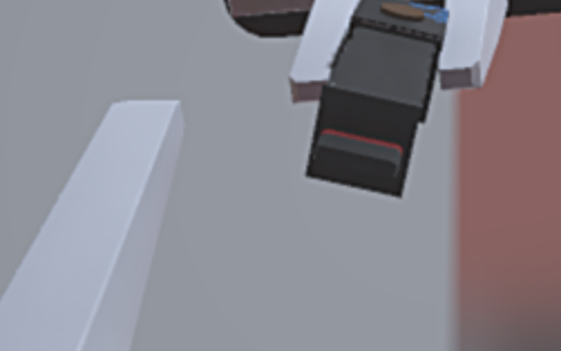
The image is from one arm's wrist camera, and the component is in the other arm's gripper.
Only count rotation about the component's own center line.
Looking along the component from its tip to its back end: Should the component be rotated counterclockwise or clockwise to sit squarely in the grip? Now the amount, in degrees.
18.2° counterclockwise
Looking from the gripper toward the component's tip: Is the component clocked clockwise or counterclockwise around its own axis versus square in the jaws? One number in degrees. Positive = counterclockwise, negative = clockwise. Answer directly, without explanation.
+18.2
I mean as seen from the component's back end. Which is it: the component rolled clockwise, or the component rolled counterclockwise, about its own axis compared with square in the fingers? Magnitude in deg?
18.2° counterclockwise
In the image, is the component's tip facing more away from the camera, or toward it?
toward
